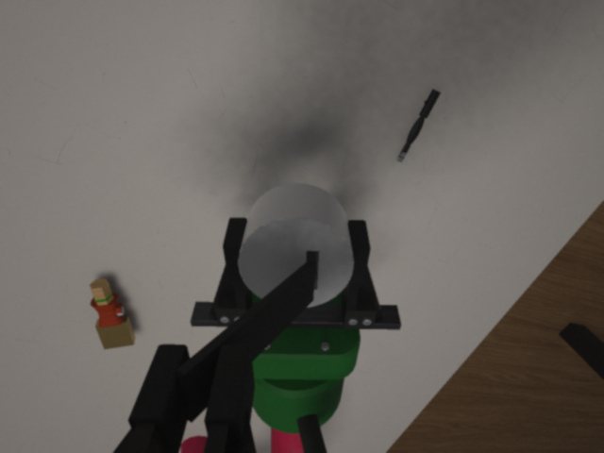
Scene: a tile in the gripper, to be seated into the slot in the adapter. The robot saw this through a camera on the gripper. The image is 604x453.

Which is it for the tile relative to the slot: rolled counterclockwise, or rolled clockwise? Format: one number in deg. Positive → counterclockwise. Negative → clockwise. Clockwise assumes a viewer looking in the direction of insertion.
1
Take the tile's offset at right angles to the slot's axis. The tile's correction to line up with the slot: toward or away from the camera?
Toward
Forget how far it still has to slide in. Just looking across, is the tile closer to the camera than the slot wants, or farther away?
farther away
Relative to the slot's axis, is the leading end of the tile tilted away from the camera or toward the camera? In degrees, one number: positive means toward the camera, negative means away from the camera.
-8
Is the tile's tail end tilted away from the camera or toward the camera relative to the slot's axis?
Toward
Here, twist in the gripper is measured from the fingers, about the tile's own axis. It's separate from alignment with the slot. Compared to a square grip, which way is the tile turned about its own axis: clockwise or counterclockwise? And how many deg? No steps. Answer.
2° clockwise
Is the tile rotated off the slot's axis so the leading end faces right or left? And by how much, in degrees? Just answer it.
31° right
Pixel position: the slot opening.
(312, 270)
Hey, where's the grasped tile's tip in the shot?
(311, 280)
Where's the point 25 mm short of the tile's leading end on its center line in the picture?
(279, 309)
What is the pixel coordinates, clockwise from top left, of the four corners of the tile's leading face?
(309, 259), (315, 262), (313, 300), (307, 297)
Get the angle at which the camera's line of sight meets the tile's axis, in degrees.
44
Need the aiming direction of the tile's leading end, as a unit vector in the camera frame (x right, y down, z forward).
[0.52, -0.35, 0.78]
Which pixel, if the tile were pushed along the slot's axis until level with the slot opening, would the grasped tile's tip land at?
(311, 274)
